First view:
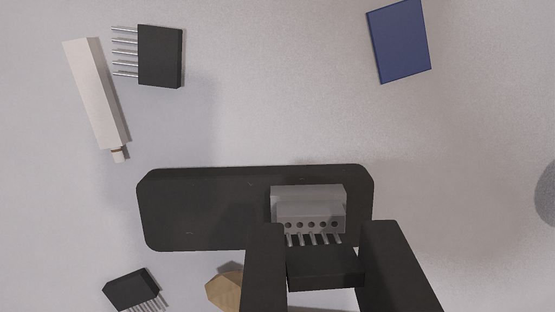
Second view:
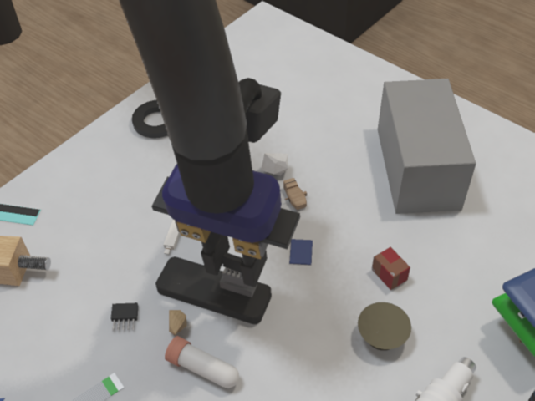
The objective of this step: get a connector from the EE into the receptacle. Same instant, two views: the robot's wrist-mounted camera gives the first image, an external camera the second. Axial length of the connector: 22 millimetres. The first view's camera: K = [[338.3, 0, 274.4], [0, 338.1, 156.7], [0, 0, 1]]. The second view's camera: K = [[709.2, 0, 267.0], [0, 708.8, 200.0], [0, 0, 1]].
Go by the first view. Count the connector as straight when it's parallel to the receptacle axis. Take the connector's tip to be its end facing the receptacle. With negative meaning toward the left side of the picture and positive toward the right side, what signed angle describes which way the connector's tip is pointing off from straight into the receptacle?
-4°
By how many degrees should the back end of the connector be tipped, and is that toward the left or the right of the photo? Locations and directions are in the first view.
4°, toward the left.
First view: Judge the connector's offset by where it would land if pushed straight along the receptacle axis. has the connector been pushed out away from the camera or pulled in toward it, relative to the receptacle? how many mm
pushed out away from the camera, 2.4 mm
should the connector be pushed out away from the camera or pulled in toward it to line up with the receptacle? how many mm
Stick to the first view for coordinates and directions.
pulled in toward the camera, 2.4 mm
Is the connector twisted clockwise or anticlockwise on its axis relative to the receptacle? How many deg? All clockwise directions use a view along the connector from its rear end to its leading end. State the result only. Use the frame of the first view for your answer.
0°
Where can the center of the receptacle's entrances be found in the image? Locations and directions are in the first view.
[311, 225]
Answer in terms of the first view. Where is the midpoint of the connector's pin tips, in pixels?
[311, 234]
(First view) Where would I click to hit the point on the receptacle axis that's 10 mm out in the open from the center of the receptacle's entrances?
[315, 244]
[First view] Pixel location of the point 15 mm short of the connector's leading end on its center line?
[321, 265]
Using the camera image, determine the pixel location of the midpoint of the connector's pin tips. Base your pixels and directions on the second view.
[236, 275]
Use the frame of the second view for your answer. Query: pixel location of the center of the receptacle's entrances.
[237, 273]
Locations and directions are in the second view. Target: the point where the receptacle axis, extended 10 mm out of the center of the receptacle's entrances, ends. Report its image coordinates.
[236, 265]
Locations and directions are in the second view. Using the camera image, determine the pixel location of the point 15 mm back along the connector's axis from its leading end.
[236, 263]
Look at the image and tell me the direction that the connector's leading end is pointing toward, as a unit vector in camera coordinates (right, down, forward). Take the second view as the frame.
[-0.04, 0.62, 0.78]
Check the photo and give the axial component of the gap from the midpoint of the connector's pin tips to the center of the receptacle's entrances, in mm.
0.9
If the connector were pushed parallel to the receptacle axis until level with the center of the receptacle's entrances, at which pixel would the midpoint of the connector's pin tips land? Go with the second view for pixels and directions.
[236, 275]
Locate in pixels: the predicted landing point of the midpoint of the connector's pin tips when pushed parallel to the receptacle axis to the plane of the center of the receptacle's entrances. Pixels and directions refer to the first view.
[311, 232]
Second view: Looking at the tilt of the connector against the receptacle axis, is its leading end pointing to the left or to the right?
Left
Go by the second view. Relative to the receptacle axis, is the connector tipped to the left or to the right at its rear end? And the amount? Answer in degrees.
4° right
